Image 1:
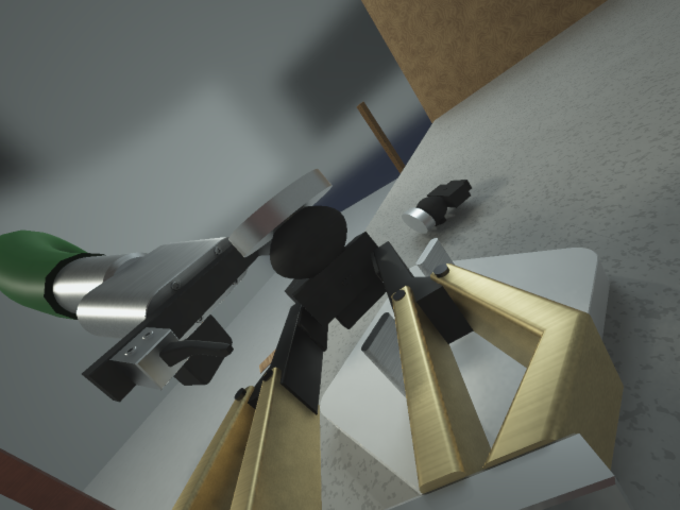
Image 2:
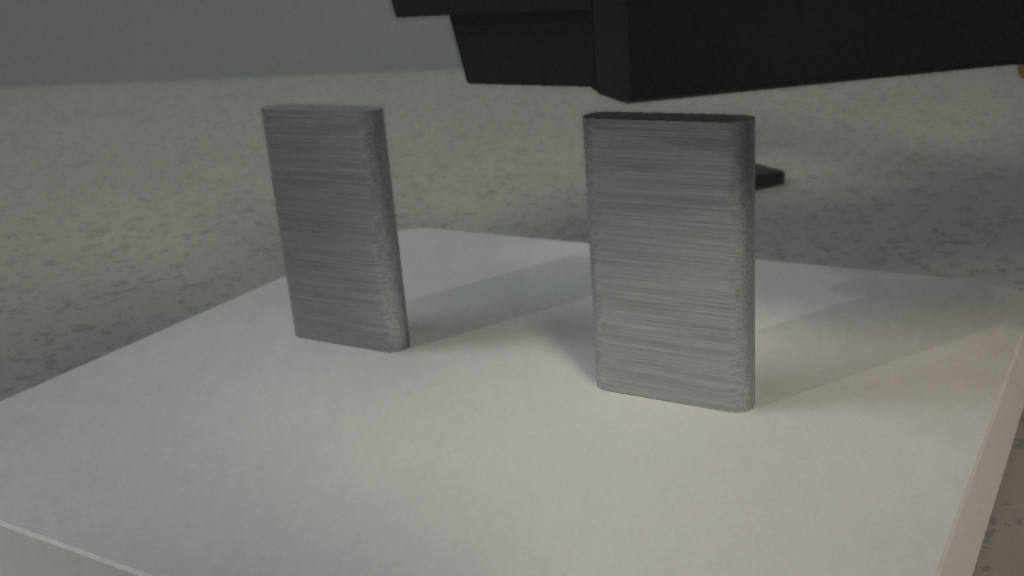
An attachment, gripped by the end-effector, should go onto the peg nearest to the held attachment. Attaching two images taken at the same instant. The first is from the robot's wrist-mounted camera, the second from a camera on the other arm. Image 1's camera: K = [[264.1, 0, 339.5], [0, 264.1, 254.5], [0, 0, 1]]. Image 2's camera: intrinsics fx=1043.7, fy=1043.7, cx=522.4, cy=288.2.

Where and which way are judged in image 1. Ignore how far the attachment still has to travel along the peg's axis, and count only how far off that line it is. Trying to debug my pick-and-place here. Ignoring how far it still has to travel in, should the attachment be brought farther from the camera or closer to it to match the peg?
Closer
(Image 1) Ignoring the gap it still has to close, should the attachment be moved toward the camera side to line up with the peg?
Yes
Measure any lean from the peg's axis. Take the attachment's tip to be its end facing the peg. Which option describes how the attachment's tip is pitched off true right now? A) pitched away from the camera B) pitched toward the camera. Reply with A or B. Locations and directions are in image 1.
B
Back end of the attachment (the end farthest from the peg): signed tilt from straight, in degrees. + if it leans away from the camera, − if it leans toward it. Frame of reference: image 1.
11°
